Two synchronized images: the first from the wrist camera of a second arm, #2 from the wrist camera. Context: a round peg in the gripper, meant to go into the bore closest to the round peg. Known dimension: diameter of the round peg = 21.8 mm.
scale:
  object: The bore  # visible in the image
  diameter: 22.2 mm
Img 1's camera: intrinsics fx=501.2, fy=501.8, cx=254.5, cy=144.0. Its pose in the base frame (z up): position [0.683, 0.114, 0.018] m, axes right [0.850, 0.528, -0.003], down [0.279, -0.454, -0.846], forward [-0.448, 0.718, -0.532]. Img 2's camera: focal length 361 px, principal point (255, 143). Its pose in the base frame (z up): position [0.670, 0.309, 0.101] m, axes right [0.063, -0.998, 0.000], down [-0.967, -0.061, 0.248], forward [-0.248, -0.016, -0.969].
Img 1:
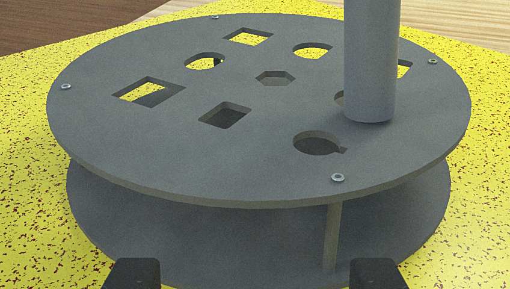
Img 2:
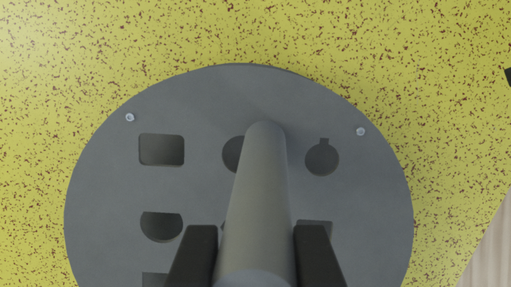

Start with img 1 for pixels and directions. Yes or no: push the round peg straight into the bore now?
No. Swing the round peg's tail end 6° to the right and 4° nearer to the camera, pivoting on its tip. Shift the round peg 5.5 mm to the left and 14.2 mm further from the camera. Then guide it straight in.
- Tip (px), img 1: (369, 112)
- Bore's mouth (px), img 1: (358, 99)
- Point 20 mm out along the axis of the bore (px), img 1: (363, 58)
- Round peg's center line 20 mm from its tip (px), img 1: (370, 67)
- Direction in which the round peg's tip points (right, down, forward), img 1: [0.08, 0.89, 0.45]
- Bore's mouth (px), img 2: (242, 155)
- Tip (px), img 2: (264, 140)
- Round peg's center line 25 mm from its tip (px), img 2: (263, 158)
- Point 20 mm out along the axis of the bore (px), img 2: (240, 166)
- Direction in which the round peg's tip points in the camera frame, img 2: [0.05, -0.36, 0.93]
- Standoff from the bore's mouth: 1.5 mm
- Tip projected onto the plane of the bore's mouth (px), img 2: (264, 139)
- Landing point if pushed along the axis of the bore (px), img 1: (369, 115)
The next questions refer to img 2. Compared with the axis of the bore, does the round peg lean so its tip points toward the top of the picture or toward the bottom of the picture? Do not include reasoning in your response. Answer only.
Up
